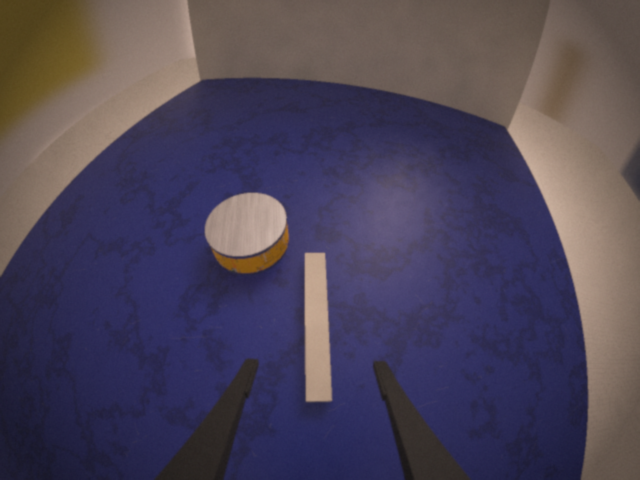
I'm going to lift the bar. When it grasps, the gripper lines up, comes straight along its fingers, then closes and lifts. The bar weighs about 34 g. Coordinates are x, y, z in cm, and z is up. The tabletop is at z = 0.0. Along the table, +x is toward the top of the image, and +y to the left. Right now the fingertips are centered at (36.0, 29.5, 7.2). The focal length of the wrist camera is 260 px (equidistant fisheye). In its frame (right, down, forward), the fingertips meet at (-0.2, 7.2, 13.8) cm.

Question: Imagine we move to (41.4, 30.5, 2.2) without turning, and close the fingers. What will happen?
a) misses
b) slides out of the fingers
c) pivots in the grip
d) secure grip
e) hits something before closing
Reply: a

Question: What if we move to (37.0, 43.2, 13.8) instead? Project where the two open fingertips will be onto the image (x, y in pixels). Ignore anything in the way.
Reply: (38, 274) and (99, 287)

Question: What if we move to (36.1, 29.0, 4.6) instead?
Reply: (273, 367) and (371, 368)

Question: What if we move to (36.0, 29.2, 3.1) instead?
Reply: (273, 372) and (365, 373)
